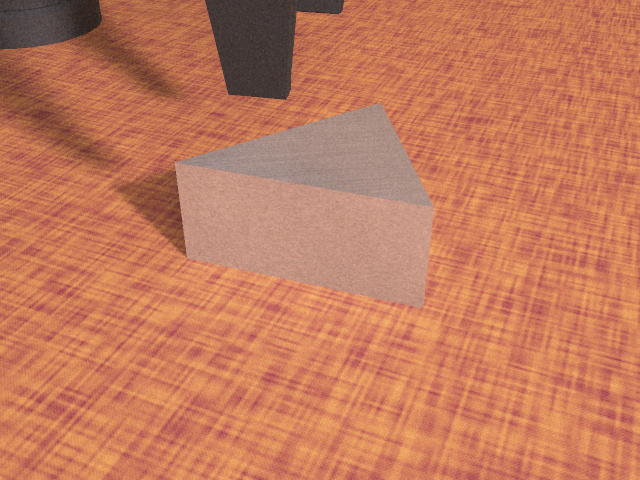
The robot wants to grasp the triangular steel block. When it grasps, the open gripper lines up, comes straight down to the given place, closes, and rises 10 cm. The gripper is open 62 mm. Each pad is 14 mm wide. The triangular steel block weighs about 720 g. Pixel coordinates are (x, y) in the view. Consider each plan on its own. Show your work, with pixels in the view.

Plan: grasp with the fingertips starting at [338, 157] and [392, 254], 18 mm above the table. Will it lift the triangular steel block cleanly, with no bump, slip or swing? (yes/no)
Way in: a finger hits the triangular steel block at [420, 202].
Answer: no

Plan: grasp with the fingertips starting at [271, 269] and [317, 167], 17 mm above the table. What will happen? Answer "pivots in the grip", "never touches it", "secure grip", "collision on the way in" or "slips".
Way in: a finger hits the triangular steel block at [337, 117].
Answer: collision on the way in
